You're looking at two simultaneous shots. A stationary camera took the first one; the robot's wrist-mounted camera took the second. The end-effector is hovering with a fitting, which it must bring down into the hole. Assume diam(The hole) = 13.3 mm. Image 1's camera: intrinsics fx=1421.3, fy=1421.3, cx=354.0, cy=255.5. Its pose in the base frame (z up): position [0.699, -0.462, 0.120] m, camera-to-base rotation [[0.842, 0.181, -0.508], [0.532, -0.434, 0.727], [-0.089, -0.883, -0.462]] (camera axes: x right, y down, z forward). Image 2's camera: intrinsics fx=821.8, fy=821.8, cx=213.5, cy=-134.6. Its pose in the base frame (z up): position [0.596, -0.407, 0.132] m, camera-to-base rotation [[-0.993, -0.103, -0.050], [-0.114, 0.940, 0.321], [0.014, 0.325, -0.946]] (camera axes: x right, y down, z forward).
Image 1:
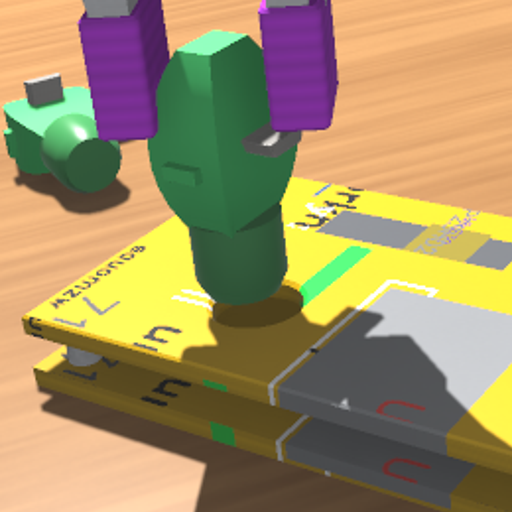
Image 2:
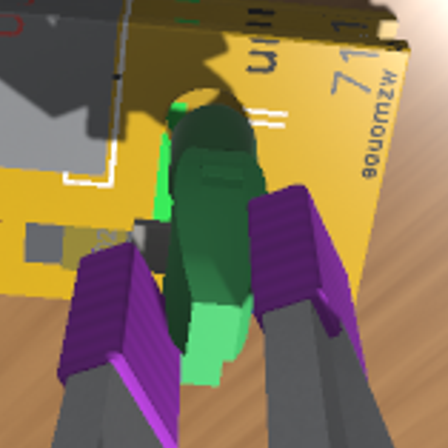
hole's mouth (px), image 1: (257, 302)
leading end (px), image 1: (243, 285)
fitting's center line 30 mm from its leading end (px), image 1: (217, 86)
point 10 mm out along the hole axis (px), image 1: (248, 239)
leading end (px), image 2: (213, 132)
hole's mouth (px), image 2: (206, 126)
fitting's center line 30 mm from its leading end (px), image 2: (213, 289)
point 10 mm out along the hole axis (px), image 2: (207, 169)
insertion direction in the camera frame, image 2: [-0.01, -0.32, 0.95]
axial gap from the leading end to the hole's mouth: 3 mm
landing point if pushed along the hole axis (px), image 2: (213, 120)
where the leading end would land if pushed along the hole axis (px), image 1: (246, 305)

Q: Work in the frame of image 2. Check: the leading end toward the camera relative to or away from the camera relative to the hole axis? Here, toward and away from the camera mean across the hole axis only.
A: toward

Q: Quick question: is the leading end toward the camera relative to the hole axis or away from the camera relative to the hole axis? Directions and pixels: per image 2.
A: toward

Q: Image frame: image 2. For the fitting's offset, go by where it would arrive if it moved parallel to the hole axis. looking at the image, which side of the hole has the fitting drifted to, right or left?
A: right
